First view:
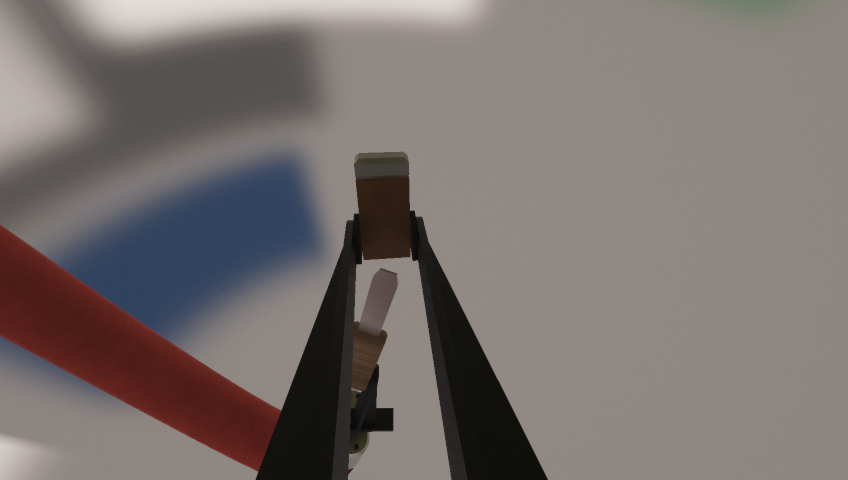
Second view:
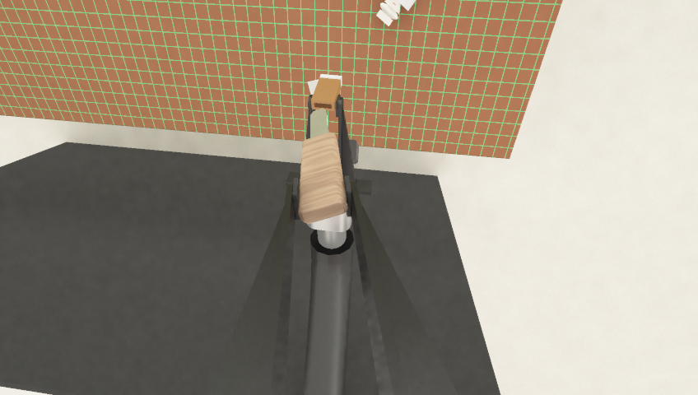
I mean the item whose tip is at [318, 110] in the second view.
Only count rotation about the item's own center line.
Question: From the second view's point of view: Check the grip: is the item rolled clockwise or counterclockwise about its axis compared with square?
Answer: counterclockwise
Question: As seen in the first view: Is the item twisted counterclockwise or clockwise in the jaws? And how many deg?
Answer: 17.1° clockwise
